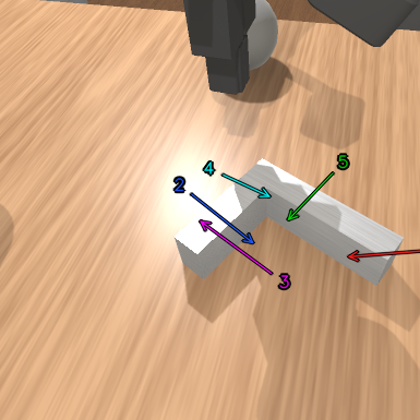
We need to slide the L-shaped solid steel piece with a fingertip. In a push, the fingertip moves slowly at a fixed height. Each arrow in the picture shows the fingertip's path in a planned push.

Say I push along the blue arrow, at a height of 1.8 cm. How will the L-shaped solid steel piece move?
It slides, and turns counterclockwise by about 30° (seen from above).
